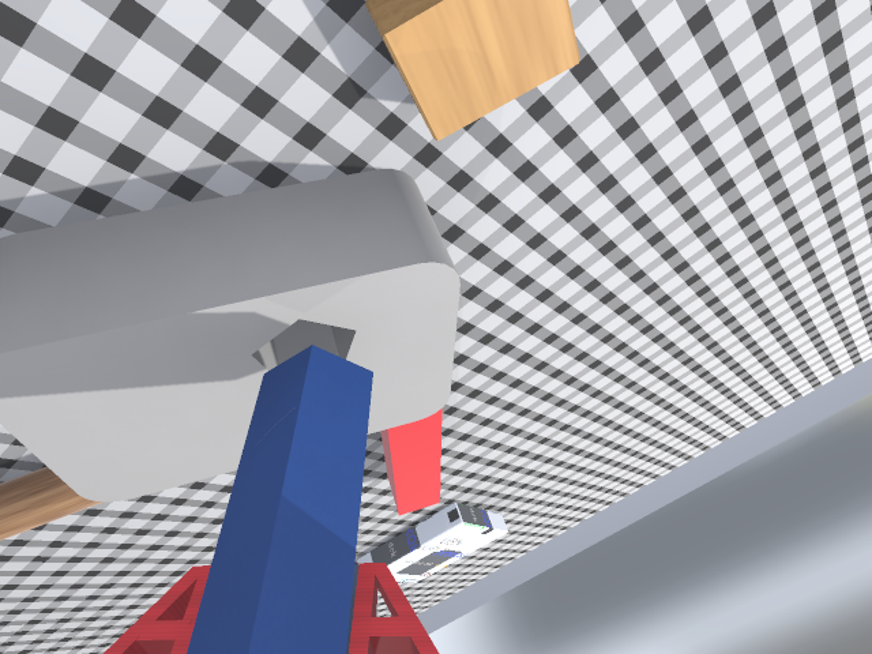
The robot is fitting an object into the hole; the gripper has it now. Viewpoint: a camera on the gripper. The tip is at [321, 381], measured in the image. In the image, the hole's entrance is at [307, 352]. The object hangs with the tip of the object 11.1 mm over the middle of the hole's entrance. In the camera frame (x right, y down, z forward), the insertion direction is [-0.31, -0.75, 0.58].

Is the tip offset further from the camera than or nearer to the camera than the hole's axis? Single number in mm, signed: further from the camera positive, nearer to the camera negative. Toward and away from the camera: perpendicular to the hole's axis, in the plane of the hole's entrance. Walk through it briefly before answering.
Tip at [321, 381], hole at [307, 352]
Gap along the axis ≈ 11.1 mm
Pushed straight in, it lands at [312, 342]
Its miss has a component of 8.3 px nearer to the camera
Scale that way ≈ 2.51 px/mm
Offset = 8.3 / 2.51 = 3.3 mm
=> -3.3

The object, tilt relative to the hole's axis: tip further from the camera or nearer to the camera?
Further

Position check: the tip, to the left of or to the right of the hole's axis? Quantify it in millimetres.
1.7 mm right

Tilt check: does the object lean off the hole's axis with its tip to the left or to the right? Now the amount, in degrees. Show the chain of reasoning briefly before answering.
Tip at [321, 381]
50 mm back along its center line: [280, 611]
If it were straight, that would be at [378, 611]
The difference has a component of 93.2 px to the left
At about 6.13 px/mm, that's 93.2 / 6.13 = 15.2 mm
Its tail end leans asin(15.2 / 50) = 18° that way, so its tip points to the right
=> 18° right
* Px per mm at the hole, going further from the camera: 2.5
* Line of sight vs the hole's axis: 54°
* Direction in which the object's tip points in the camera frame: [-0.01, -0.67, 0.74]
